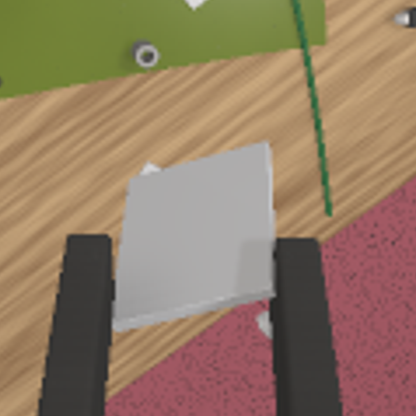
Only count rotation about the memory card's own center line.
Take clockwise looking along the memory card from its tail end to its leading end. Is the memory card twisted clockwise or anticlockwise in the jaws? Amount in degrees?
anticlockwise, 22 degrees

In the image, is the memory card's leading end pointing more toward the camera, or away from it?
away
